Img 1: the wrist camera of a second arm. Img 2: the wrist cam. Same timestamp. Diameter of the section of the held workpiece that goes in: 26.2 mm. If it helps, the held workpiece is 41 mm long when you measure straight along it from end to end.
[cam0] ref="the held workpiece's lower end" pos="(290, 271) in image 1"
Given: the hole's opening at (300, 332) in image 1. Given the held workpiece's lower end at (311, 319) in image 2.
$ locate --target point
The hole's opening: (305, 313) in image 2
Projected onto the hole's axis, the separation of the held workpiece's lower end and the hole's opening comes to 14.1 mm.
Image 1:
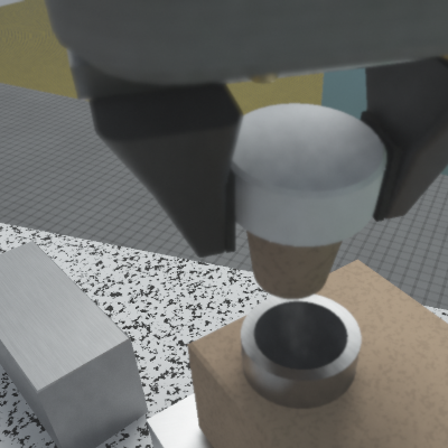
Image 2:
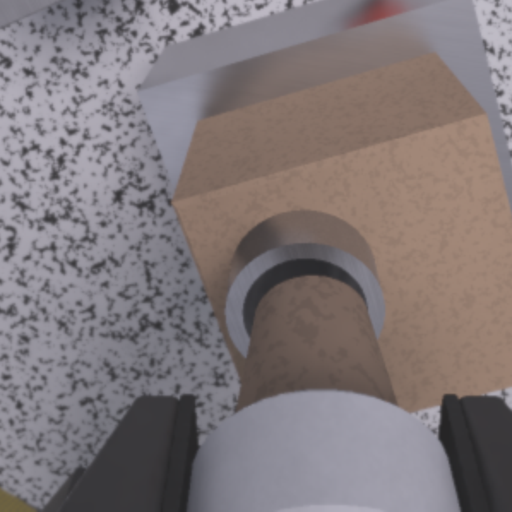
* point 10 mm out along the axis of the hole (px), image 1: (302, 306)
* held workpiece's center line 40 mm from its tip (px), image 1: (303, 147)
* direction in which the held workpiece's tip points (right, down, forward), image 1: [-0.05, 0.69, 0.72]
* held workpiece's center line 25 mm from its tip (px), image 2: (319, 466)
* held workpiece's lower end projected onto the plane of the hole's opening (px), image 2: (307, 269)
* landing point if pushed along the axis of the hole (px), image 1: (288, 307)
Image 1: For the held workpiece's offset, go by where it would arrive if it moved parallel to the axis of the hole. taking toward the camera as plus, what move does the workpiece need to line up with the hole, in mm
+10 mm
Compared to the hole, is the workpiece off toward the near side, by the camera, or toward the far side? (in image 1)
Toward the far side, 10 mm.
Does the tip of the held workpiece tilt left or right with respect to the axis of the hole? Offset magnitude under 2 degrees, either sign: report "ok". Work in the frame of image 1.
left
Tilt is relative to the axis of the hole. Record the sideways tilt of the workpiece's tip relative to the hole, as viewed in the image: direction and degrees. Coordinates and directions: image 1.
Left, 2.7°
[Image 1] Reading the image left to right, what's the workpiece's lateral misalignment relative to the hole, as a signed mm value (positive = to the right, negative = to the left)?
-4 mm
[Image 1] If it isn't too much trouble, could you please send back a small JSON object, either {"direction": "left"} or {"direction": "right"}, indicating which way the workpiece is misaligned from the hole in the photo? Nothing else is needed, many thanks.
{"direction": "left"}
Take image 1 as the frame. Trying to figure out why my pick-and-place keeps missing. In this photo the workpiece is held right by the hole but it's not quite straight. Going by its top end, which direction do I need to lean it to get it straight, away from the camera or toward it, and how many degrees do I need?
Away from the camera, 7.1°
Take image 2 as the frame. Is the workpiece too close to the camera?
Yes.
